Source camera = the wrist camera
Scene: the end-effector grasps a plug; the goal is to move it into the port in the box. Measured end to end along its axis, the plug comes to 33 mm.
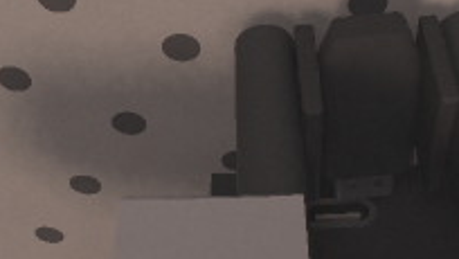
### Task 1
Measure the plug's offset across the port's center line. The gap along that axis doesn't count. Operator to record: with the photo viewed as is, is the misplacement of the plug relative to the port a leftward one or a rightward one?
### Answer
Rightward
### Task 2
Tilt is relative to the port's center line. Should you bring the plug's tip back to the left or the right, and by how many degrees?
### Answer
The left, 2.1°
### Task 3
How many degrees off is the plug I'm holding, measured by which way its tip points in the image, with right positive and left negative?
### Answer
2.1°
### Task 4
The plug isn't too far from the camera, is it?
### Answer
Yes, it is.
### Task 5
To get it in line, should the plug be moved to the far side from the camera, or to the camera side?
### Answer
To the camera side, 1.4 mm.
